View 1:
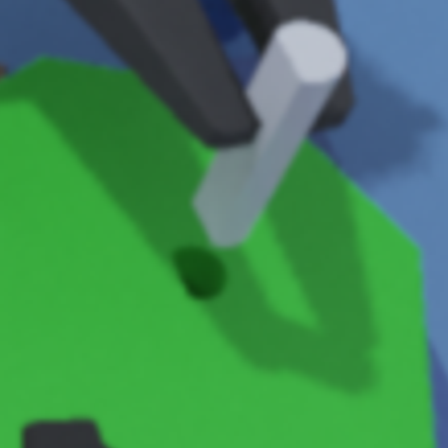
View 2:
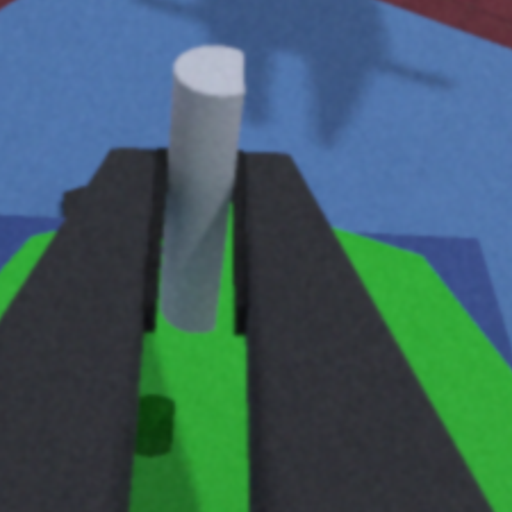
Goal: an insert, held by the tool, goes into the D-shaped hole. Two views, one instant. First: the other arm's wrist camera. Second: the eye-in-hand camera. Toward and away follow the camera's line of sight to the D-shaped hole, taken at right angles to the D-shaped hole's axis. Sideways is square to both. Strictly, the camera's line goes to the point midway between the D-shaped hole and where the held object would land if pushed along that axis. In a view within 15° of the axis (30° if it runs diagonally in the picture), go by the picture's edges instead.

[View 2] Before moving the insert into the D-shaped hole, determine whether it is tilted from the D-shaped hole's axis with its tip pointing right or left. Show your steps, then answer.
Tip at (195, 306)
30 mm back along its center line: (208, 167)
If it were straight, that would be at (199, 166)
The difference has a component of 9.4 px right
At about 7.04 px/mm, that's 9.4 / 7.04 = 1.3 mm
Its tail end leans asin(1.3 / 30) = 2° that way, so its tip points left
=> left
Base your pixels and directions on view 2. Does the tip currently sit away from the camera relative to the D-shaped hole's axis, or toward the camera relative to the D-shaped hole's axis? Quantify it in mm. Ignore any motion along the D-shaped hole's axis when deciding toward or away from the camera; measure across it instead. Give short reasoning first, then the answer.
View 2: tip at (195, 306), D-shaped hole at (151, 424)
View 1: tip at (219, 219), D-shaped hole at (196, 272)
Let g be the gap along the axis, d the offset away from view 2's camera, and s the offset to the right in view 2
s ≈ 7.3 mm
In view 2 it looks 18.2 mm out along the axis: 0.54 g + 0.84 d - 0.04 s = 18.2
In view 1 it looks 10.2 mm out along the axis: 0.61 g - 0.5 d - 0.62 s = 10.2
Solving: g = 27.6 mm, d = 4.3 mm
=> away, 4.3 mm
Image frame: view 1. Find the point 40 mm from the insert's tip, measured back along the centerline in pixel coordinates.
(293, 79)
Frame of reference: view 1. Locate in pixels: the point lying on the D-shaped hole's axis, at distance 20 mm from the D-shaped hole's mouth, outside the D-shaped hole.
(230, 216)
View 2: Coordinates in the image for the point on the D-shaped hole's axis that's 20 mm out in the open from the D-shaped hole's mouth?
(150, 355)
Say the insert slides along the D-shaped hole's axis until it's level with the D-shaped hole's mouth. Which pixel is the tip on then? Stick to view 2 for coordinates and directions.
(191, 404)
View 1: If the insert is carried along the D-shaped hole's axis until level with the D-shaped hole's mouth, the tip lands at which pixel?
(172, 297)
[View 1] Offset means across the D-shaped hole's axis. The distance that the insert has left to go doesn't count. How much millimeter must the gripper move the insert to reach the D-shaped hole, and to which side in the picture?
1.4 mm to the right
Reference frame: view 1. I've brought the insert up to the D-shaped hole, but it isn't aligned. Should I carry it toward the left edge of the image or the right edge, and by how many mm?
The right edge, 1.4 mm
